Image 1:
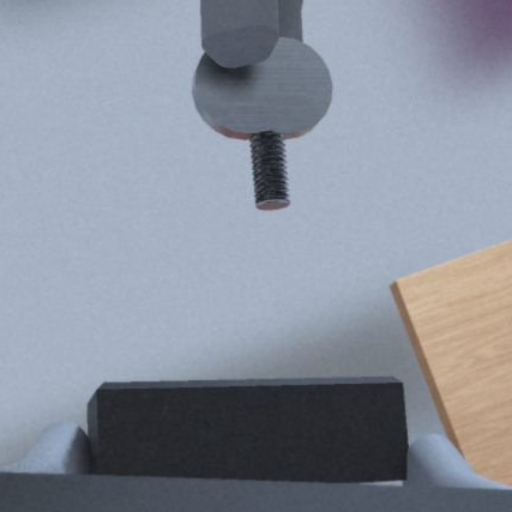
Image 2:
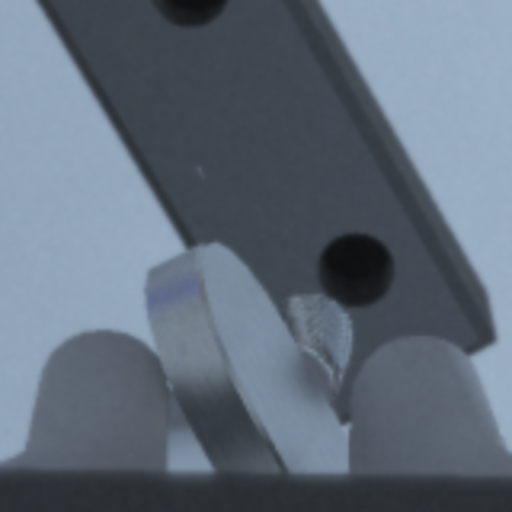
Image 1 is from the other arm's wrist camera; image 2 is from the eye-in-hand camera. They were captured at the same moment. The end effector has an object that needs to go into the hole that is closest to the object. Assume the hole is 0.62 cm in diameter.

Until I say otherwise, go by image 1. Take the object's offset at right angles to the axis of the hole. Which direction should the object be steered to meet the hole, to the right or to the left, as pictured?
It should be steered to the right.
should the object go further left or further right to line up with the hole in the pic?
further right
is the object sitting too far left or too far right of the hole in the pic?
too far left
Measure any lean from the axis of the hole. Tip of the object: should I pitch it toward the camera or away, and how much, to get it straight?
Toward, 4.8°
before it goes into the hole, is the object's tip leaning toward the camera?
no
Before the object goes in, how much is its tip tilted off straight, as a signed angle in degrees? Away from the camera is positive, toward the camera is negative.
+4.8°
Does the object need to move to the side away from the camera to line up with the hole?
Yes
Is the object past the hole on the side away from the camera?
No
